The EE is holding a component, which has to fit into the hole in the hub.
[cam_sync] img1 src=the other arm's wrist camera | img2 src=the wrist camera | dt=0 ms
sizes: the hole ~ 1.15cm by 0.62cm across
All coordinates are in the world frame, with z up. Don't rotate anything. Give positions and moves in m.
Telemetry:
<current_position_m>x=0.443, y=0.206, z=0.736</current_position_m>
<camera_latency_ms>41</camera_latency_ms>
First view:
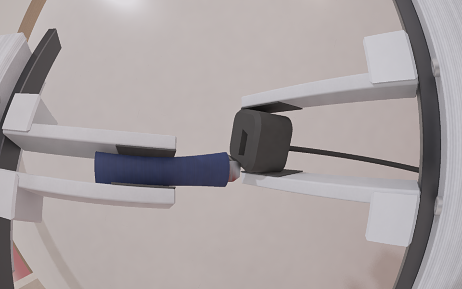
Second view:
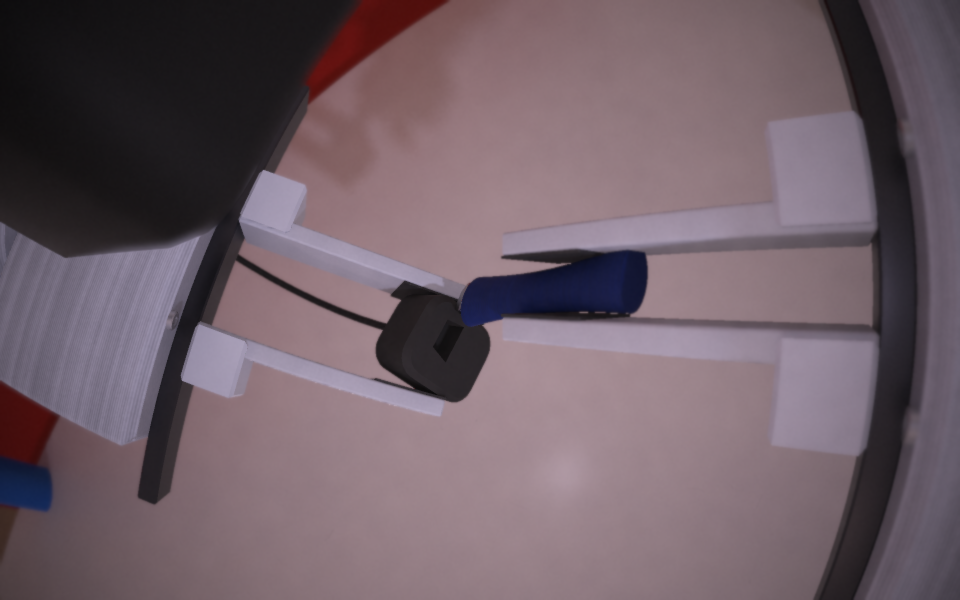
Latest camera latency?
41 ms
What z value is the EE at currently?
0.736 m
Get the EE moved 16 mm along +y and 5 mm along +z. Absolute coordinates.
x=0.443, y=0.222, z=0.741
